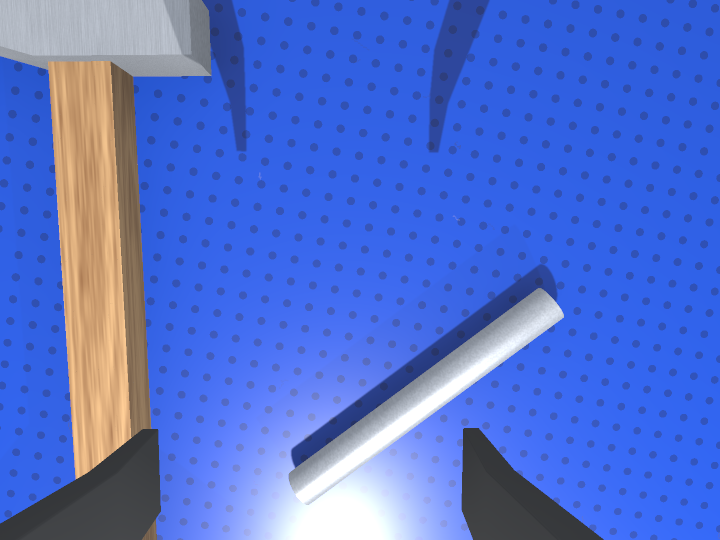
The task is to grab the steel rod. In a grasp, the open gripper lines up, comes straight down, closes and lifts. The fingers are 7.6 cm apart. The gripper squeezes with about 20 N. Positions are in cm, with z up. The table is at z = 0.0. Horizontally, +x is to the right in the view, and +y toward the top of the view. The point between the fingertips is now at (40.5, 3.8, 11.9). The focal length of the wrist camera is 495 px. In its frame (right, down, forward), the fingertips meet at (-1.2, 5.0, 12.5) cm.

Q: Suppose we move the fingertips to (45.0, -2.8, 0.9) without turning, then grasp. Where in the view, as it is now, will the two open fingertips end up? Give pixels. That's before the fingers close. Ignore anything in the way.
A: (344, 488) and (501, 487)

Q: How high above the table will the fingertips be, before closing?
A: 0.9 cm

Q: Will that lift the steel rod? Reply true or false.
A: false
